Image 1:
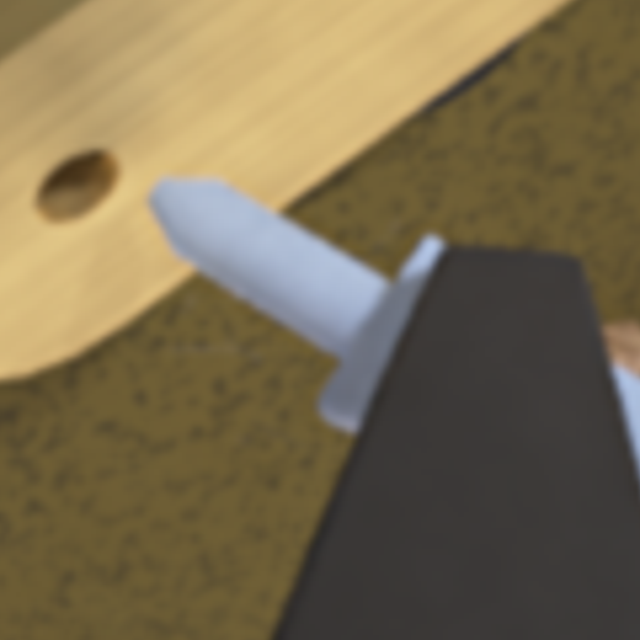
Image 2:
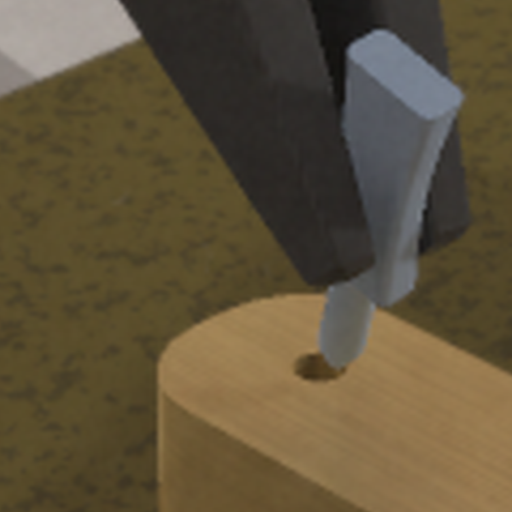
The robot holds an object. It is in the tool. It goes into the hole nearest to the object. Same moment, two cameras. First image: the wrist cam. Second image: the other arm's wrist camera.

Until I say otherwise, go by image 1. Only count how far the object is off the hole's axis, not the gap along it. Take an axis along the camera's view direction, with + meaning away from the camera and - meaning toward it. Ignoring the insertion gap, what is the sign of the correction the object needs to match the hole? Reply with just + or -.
-
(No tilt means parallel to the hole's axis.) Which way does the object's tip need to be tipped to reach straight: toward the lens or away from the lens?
Away from the lens, by 9°.
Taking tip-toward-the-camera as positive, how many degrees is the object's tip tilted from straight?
9 degrees
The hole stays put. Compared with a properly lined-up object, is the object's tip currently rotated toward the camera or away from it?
The tip is rotated 9° toward the camera.
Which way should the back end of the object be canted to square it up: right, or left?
It should be canted left.
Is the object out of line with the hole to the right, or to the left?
right
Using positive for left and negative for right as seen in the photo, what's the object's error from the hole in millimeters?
-3 mm
